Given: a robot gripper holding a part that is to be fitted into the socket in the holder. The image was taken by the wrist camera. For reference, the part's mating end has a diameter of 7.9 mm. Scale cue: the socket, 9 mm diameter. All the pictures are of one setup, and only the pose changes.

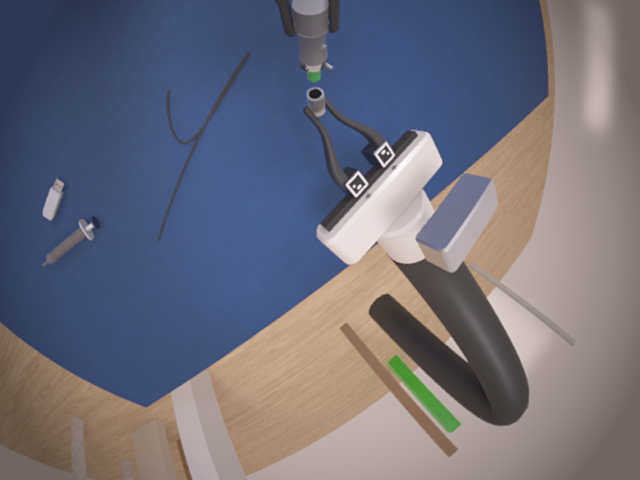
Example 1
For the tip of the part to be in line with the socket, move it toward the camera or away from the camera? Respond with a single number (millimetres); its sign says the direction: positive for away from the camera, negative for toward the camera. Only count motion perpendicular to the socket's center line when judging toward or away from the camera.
-1

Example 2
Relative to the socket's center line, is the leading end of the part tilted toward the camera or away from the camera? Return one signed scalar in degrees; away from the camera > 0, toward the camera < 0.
+11
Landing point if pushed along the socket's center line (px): [316, 92]
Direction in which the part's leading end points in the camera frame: [-0.01, -0.19, 0.98]

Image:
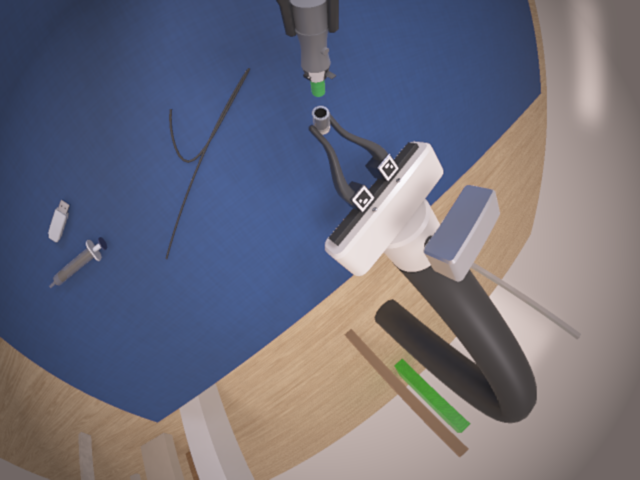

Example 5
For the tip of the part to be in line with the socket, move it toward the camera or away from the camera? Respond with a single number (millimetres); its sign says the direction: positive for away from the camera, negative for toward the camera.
0

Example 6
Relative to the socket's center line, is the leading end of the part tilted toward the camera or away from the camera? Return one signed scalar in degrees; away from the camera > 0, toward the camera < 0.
0
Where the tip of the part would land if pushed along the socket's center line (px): [320, 112]
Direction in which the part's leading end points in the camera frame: [0.05, 0.03, 1.00]

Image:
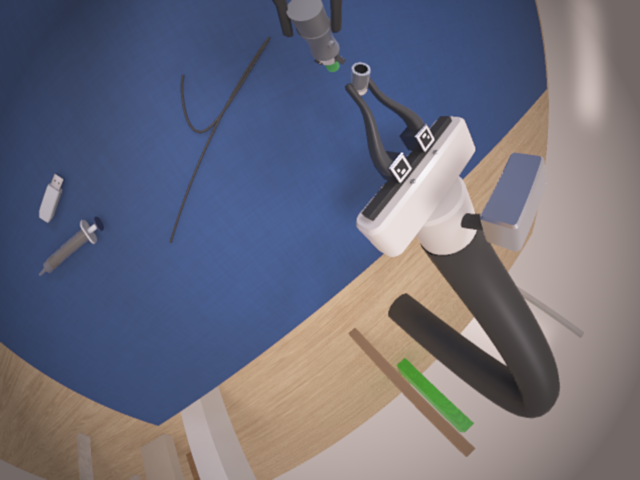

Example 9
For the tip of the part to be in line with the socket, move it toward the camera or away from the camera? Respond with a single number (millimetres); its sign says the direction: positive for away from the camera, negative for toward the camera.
+2

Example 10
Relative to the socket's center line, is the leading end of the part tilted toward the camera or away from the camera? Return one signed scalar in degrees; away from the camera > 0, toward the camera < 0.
+21
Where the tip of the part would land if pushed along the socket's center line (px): [332, 69]
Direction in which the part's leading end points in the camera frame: [0.19, -0.31, 0.93]

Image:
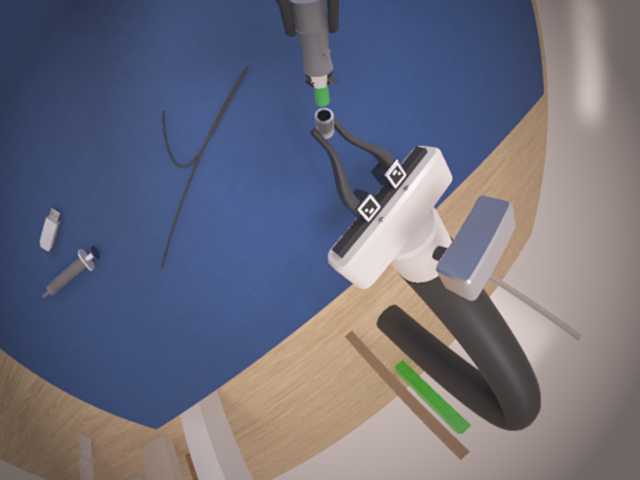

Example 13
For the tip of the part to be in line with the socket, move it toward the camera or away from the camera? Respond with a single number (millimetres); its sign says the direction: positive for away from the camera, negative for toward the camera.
-2

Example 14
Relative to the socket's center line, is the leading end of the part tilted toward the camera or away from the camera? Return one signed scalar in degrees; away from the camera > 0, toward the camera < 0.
-9
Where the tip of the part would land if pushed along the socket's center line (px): [323, 112]
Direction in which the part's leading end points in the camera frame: [0.09, 0.18, 0.98]
